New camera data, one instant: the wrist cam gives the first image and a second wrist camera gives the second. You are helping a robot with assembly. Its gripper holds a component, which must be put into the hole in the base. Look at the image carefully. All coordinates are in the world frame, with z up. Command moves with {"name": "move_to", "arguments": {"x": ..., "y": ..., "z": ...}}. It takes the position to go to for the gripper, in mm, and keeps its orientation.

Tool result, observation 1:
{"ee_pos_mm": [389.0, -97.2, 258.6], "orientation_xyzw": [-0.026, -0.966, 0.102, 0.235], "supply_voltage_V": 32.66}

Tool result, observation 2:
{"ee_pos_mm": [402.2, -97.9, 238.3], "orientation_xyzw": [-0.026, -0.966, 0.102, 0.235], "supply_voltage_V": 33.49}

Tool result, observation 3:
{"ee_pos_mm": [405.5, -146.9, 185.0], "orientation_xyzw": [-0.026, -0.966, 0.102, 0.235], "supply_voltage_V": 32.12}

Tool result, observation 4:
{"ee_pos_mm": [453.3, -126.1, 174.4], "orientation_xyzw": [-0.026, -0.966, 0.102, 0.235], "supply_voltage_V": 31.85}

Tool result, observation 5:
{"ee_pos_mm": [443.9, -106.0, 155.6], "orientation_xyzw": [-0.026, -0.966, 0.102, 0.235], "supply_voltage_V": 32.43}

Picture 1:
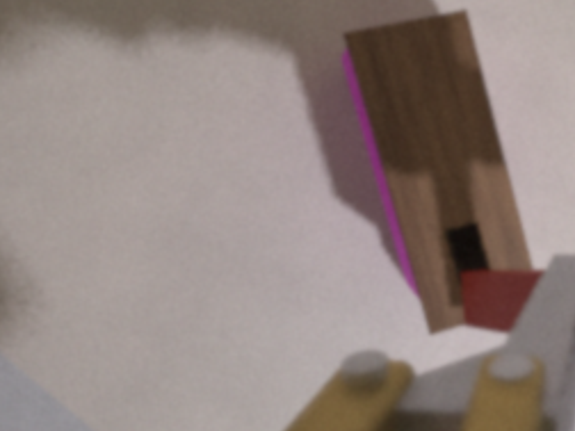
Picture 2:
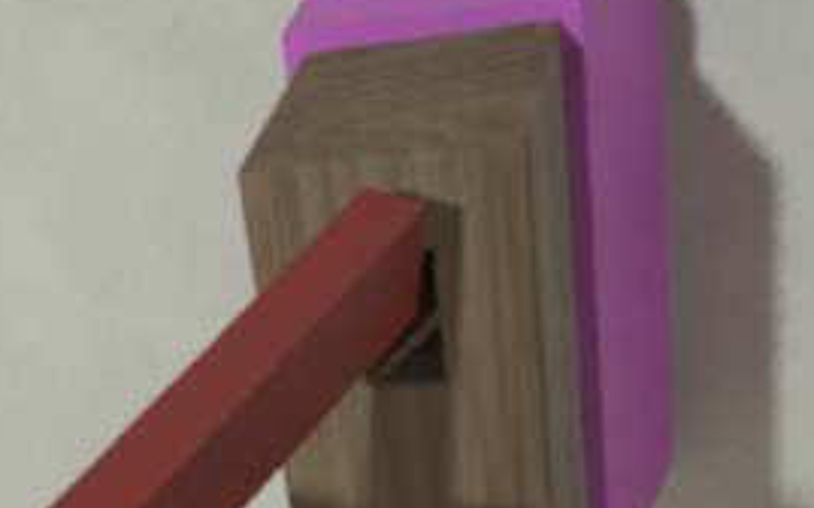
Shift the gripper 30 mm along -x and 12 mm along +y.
{"name": "move_to", "arguments": {"x": 413.9, "y": -94.0, "z": 155.6}}
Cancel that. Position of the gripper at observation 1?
[389.0, -97.2, 258.6]
